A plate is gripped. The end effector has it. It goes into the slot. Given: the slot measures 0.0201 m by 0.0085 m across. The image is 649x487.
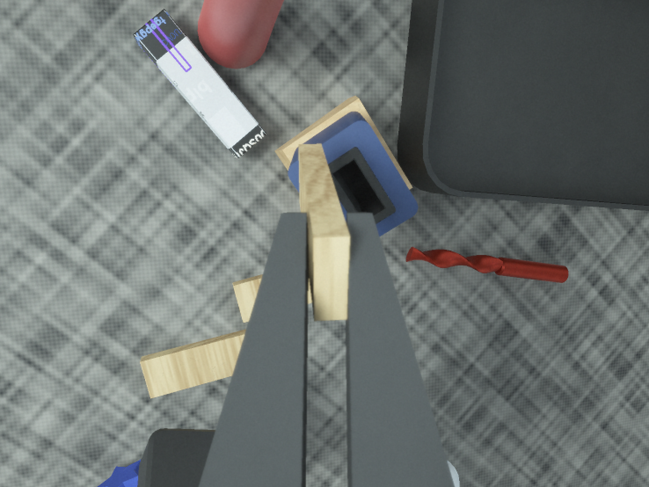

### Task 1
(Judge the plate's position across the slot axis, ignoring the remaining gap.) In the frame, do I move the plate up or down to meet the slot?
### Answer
down
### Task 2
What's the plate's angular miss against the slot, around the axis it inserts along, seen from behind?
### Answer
33 degrees clockwise
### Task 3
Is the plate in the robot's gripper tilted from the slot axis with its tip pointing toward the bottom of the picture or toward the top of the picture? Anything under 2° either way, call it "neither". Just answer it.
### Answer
Up
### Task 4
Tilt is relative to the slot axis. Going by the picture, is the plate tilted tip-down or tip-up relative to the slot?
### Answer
tip-up
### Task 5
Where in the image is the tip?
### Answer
[310, 174]
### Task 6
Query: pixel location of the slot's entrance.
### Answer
[359, 191]
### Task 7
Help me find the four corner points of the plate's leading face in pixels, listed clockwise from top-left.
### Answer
[298, 144], [321, 143], [321, 202], [299, 202]
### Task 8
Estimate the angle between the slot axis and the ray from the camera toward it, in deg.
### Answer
13°
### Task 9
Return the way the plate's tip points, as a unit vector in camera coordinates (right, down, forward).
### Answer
[-0.09, -0.47, 0.88]
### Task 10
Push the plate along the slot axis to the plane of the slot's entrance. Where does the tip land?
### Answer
[311, 163]
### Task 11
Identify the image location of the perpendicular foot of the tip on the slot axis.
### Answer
[363, 204]
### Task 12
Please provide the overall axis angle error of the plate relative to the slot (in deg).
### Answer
9°
